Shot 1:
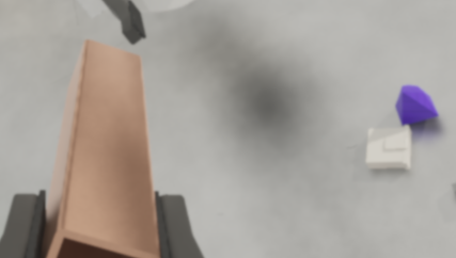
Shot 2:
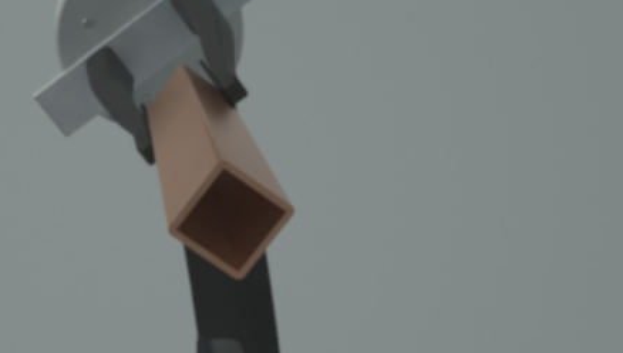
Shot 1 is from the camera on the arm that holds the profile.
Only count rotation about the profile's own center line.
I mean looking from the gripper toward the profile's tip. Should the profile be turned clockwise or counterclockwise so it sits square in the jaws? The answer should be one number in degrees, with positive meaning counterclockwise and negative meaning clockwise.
+18

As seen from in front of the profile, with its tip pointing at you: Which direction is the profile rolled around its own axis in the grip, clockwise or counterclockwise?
counterclockwise

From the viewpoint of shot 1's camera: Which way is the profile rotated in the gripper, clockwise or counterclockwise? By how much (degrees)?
18° clockwise

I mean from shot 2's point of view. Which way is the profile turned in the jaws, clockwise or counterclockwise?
counterclockwise
